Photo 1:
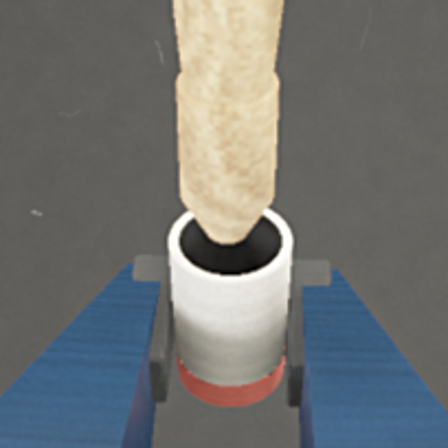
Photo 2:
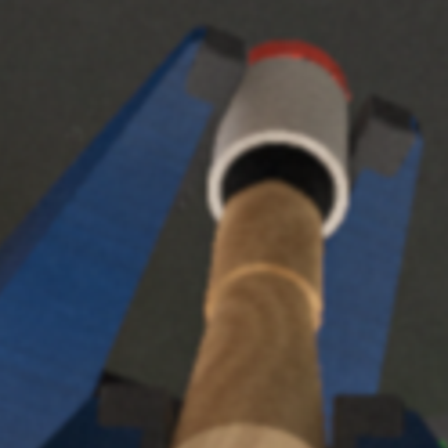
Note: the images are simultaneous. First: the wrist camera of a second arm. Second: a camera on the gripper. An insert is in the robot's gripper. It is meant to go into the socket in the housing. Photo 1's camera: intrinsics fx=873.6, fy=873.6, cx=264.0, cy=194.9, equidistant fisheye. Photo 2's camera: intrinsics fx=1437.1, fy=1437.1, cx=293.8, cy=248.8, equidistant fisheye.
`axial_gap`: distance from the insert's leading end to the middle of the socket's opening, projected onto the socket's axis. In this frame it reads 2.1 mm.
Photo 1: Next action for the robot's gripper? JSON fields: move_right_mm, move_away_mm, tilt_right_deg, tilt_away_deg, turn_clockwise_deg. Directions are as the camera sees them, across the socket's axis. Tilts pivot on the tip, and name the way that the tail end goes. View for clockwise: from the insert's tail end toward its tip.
{"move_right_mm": 0.5, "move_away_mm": 0.2, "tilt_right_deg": 0, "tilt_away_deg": 0, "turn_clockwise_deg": 0}
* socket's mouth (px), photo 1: [230, 239]
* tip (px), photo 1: [227, 229]
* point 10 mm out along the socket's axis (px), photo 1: [230, 185]
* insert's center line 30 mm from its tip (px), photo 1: [227, 45]
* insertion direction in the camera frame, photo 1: [-0.03, 0.78, 0.63]
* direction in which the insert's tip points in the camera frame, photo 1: [-0.03, 0.78, 0.63]
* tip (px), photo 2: [273, 201]
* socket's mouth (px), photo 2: [278, 193]
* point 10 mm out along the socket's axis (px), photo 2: [274, 234]
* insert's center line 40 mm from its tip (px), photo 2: [255, 396]
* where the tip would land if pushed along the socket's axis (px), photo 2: [274, 193]
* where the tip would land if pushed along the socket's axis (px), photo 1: [227, 240]
